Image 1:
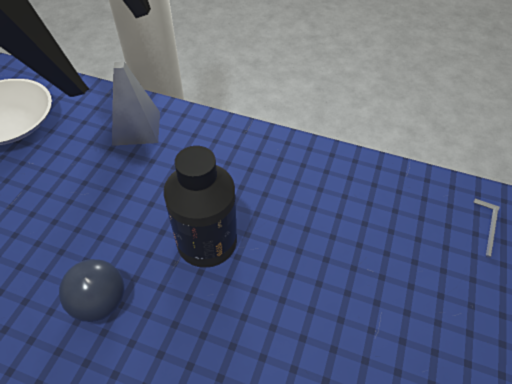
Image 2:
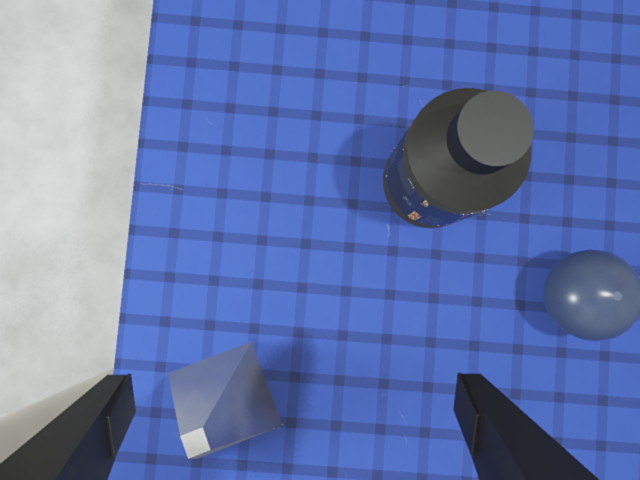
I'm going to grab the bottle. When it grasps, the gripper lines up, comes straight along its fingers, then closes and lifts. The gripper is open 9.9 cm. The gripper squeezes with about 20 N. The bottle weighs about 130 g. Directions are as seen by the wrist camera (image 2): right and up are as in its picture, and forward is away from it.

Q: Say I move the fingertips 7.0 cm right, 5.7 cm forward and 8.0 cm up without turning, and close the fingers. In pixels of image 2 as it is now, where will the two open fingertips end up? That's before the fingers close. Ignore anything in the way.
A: (351, 158) and (590, 160)

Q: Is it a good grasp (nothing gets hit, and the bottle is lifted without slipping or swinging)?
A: Yes

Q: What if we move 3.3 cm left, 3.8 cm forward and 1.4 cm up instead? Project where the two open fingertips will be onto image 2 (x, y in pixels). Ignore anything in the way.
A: (80, 327) and (344, 326)

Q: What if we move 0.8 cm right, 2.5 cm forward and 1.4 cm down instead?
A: (179, 412) and (459, 410)
